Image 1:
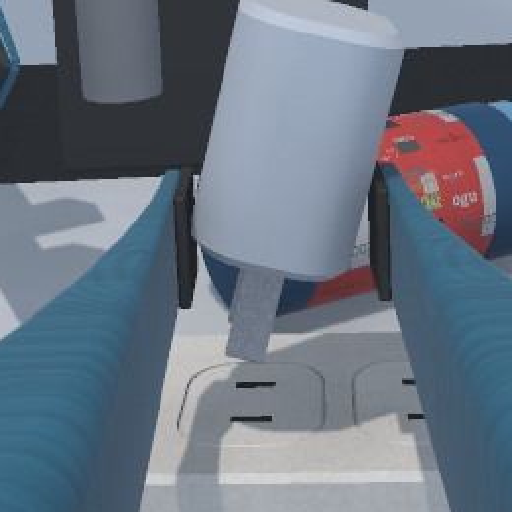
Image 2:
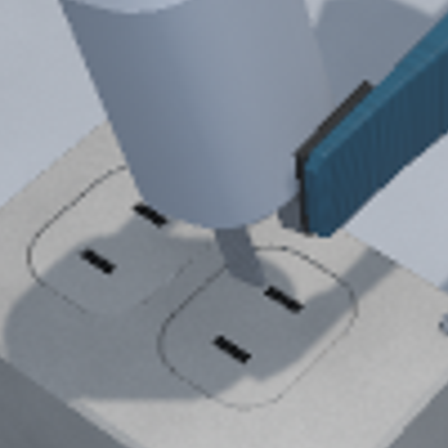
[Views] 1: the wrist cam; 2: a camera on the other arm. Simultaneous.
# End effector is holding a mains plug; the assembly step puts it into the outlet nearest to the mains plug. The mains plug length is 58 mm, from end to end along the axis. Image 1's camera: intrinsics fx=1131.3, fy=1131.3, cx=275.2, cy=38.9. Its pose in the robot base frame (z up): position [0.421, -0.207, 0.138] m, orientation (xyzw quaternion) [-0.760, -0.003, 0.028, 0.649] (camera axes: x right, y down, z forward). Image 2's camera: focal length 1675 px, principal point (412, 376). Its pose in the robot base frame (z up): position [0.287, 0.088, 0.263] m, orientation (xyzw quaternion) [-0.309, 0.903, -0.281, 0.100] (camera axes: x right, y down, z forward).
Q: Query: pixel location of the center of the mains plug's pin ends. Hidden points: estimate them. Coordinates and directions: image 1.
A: (244, 341)
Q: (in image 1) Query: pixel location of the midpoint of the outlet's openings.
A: (253, 401)
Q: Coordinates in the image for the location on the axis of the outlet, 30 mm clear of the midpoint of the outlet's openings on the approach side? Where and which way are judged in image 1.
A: (246, 235)
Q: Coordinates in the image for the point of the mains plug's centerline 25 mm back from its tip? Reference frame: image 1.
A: (278, 202)
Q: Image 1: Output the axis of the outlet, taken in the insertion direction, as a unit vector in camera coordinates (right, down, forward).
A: [0.04, 0.99, 0.15]
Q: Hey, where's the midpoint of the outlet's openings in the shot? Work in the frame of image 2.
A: (258, 324)
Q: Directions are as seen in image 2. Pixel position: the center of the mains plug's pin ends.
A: (275, 255)
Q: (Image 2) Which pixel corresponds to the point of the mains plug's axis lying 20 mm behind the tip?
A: (239, 155)
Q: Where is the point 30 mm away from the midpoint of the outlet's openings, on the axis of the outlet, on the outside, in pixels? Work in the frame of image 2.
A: (241, 202)
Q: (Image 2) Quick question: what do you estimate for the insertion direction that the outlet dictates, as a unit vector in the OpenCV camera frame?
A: [0.01, 0.57, 0.82]
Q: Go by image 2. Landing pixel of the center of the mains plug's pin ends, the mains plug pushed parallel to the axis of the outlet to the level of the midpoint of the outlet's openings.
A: (281, 306)
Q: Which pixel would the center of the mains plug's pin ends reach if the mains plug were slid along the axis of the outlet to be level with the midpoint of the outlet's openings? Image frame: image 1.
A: (248, 415)
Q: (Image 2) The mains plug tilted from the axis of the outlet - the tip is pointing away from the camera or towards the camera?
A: Towards
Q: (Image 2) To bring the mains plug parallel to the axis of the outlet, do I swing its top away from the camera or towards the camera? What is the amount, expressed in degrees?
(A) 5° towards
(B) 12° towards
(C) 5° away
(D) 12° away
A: B
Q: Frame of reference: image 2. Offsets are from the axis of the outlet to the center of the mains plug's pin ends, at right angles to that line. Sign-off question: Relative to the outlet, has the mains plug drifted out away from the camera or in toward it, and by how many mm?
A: Out away from the camera, 3.0 mm
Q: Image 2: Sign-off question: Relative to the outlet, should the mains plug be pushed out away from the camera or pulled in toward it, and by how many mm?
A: In toward the camera, 3.0 mm
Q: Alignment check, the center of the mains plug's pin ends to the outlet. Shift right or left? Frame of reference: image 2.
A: Left
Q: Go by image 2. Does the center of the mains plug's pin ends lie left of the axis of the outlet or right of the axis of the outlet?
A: Right
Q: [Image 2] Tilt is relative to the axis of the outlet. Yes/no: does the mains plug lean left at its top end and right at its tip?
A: yes
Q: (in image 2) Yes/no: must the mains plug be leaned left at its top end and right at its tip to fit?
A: no
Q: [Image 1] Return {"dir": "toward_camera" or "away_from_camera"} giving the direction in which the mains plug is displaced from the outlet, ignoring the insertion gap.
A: {"dir": "toward_camera"}
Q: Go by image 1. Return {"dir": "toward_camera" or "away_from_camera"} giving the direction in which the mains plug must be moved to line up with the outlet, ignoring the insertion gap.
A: {"dir": "away_from_camera"}
